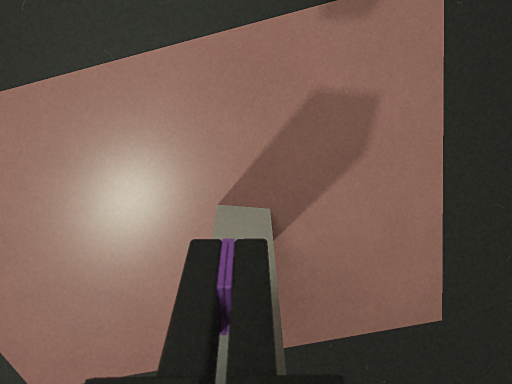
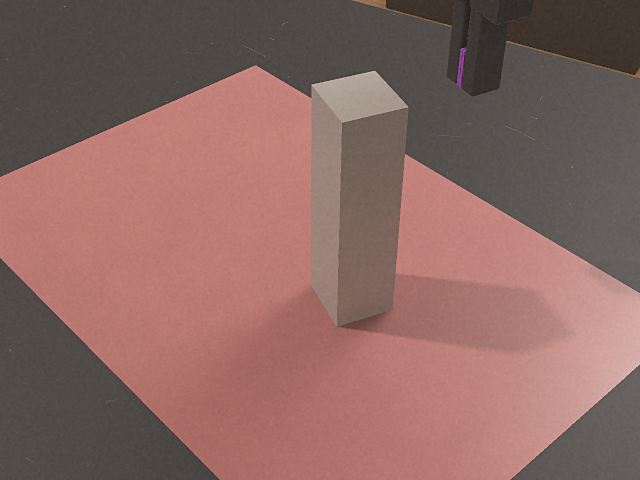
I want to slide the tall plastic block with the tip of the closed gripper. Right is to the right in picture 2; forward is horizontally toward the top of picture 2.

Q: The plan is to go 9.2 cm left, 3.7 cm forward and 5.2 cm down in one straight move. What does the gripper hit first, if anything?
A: Nothing
